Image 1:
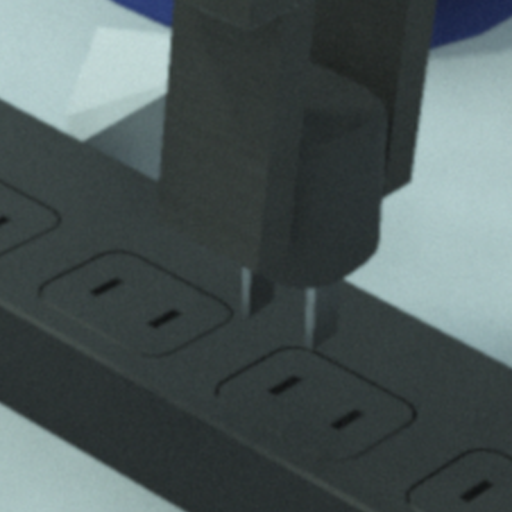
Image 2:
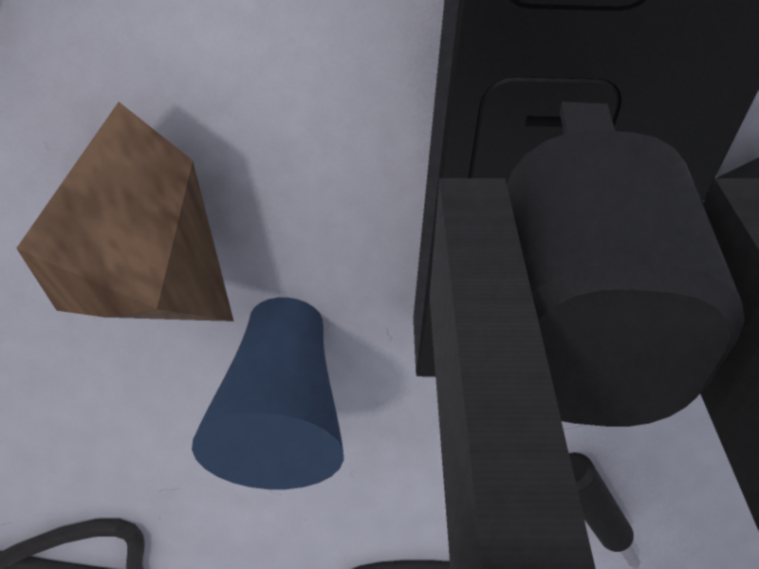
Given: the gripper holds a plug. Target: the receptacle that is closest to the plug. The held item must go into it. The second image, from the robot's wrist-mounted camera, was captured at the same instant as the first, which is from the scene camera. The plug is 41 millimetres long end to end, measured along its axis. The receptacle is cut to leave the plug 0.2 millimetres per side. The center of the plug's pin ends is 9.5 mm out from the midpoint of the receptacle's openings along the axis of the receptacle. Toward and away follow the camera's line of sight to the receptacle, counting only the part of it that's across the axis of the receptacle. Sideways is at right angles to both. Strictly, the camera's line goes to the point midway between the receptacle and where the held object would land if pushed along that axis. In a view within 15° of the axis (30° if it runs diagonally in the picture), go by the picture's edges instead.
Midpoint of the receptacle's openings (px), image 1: [316, 402]
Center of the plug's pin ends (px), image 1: [289, 325]
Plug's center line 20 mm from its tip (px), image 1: [293, 219]
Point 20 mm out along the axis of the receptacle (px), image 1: [329, 293]
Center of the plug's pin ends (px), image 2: [573, 144]
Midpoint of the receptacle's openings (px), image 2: [538, 154]
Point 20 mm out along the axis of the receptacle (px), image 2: [562, 232]
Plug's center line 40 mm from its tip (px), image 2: [613, 355]
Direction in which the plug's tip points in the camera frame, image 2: [0.11, -0.71, 0.69]
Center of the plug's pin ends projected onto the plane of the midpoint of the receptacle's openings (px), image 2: [560, 111]
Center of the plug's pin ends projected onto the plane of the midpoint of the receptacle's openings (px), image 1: [283, 375]
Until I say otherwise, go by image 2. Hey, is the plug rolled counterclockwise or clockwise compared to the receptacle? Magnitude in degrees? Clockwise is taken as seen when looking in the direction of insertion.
Counterclockwise, 2 deg
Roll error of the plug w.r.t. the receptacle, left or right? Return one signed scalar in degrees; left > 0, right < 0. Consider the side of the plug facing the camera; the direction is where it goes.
+2
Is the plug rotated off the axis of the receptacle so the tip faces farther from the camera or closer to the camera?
Farther
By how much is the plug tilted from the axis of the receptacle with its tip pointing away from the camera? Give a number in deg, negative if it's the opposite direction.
+3
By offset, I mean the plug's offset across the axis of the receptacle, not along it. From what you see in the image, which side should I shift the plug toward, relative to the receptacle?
The left
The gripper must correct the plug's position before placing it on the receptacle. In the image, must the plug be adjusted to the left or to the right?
To the left
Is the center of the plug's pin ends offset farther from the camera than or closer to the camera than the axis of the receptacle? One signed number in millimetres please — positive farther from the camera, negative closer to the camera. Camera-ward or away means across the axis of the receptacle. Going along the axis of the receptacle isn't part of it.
-6.5
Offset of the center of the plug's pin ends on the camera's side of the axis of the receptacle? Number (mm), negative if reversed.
+6.5
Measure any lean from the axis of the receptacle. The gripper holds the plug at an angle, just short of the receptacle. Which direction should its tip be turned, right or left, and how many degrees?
Left, 5 degrees
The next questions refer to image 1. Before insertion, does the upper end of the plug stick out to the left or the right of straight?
left
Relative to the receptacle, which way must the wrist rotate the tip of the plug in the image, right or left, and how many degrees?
Left, 4 degrees
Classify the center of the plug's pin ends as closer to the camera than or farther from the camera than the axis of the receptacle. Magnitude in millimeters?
Farther, 6.4 mm
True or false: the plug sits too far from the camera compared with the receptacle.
True
